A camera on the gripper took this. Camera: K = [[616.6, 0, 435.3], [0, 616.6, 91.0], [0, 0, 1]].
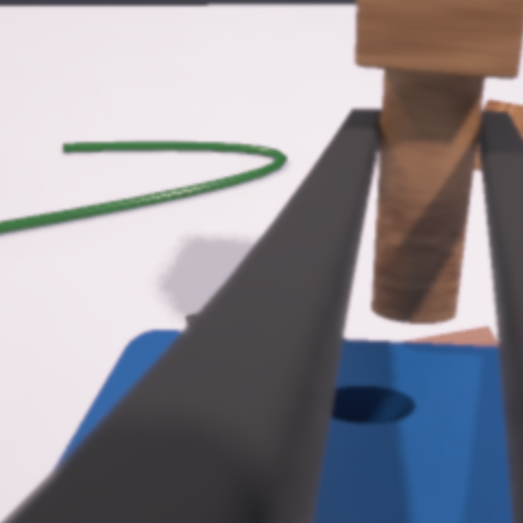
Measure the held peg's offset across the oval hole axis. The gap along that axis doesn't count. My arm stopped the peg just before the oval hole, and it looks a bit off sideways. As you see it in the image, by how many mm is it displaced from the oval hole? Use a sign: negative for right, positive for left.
-9.4 mm
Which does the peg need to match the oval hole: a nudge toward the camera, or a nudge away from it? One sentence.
It needs a nudge toward the camera.
